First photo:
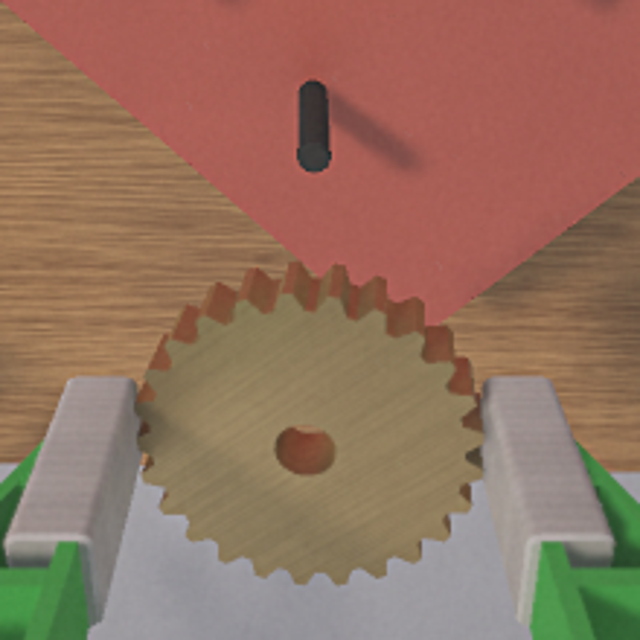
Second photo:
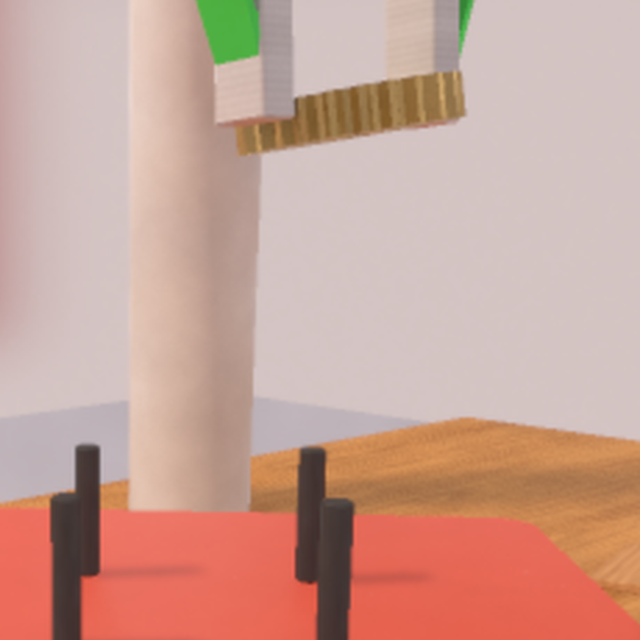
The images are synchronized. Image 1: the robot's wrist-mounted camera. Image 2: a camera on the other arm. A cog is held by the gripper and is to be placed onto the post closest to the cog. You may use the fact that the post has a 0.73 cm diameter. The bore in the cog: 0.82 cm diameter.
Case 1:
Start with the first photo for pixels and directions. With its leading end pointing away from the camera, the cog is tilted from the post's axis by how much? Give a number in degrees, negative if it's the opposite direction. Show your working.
If it were straight, the cog would be seen about 42° from end-on
It's seen about 36° from end-on
Its back end leans 42 - 36 = 6° closer to the camera, so its leading end points farther from the camera
Answer: 6
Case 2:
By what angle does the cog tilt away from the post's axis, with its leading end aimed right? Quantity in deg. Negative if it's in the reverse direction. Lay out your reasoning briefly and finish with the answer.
Leading end at [311, 409]
10 mm back along its center line: [304, 456]
If it were straight, that would be at [312, 462]
The difference has a component of 7.9 px left
At about 7.71 px/mm, that's 7.9 / 7.71 = 1.0 mm
Its back end leans asin(1.0 / 10) = 6° that way, so its leading end points right
Answer: 6
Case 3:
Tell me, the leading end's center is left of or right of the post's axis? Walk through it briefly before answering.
Leading end at [311, 409], post at [314, 159]
Gap along the axis ≈ 79.2 mm
Pushed straight on, it lands at [309, 158]
Its miss has a component of 4.8 px left
Scale that way ≈ 4.65 px/mm
Offset = 4.8 / 4.65 = 1.0 mm
Answer: left
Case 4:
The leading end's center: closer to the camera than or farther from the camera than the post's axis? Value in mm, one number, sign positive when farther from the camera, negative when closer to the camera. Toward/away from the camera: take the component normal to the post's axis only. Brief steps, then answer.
The first photo: leading end at [311, 409], post at [314, 159]
The second photo: leading end at [348, 137], post at [337, 500]
Let g be the gap along the axis, d the offset away from the first photo's camera, and s the offset to the right in the first photo
s ≈ -1.0 mm
In the first photo it looks 34.9 mm out along the axis: 0.44 g + 0.9 d + 0.01 s = 34.9
In the second photo it looks 77.0 mm out along the axis: 0.97 g - 0.14 d + 0.18 s = 77.0
Solving: g = 79.6 mm, d = -0.1 mm
Answer: -0.1
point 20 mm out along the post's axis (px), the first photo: [315, 204]
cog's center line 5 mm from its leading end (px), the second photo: [346, 112]
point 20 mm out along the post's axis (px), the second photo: [341, 412]
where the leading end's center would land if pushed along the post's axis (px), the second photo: [334, 500]
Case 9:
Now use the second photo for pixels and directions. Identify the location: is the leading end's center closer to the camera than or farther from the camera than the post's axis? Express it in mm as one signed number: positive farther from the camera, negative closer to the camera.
-0.7
